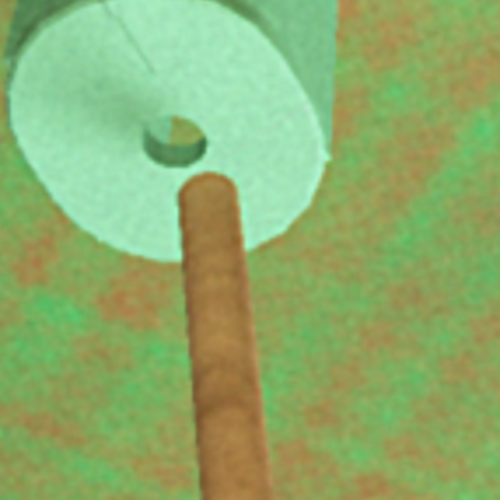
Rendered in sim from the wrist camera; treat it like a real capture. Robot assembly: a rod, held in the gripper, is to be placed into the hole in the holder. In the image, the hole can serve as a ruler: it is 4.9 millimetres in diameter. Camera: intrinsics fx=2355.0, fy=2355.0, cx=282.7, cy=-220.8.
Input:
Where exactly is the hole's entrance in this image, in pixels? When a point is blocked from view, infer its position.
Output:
[174, 142]
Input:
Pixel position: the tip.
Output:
[207, 196]
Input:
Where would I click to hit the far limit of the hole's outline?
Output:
[171, 168]
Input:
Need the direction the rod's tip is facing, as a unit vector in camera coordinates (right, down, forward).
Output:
[-0.09, -0.50, 0.86]
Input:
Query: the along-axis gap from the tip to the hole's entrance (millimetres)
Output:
4.1
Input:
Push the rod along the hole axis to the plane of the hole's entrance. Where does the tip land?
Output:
[212, 160]
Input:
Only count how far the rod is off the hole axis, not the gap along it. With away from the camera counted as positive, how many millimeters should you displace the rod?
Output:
-1.2 mm
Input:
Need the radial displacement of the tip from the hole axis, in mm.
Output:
3.2
